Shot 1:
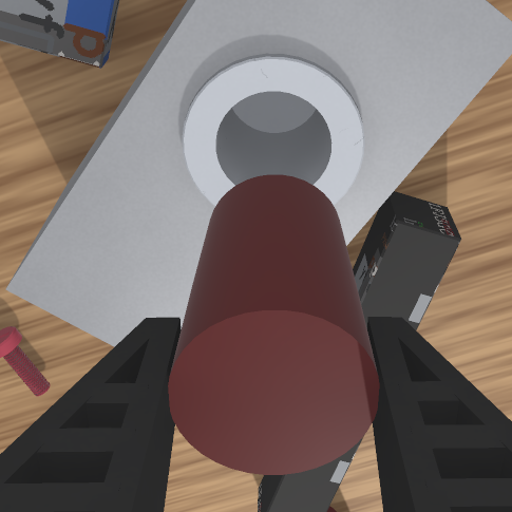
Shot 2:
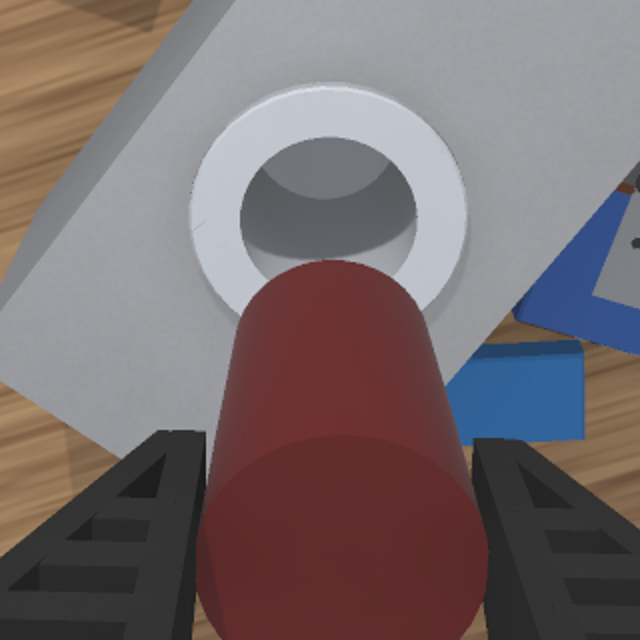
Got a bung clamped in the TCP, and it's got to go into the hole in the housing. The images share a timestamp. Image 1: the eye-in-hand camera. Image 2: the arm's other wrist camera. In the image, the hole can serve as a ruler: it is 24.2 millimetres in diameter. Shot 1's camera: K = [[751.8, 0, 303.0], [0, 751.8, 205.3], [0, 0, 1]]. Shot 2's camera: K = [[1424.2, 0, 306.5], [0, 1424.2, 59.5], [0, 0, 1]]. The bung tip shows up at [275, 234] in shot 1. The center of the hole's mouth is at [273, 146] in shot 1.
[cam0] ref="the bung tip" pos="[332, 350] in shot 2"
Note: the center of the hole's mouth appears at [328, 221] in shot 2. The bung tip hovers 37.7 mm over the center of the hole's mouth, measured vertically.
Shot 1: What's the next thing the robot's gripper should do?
It's lined up and straight, so push it straight in.

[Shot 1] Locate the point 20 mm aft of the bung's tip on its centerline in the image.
[274, 304]

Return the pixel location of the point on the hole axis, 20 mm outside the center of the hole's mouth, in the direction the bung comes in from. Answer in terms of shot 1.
[273, 188]

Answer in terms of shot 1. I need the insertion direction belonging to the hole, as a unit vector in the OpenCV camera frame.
[-0.03, -0.45, 0.89]

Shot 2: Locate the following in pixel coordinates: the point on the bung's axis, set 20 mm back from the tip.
[336, 446]

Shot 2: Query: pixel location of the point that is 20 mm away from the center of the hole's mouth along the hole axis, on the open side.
[331, 283]

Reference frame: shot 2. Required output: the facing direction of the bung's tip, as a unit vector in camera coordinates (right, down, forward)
[0.00, -0.27, 0.96]

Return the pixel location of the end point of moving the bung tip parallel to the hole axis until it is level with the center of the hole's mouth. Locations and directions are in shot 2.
[326, 220]

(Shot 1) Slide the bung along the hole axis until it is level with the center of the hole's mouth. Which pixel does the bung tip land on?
[275, 147]
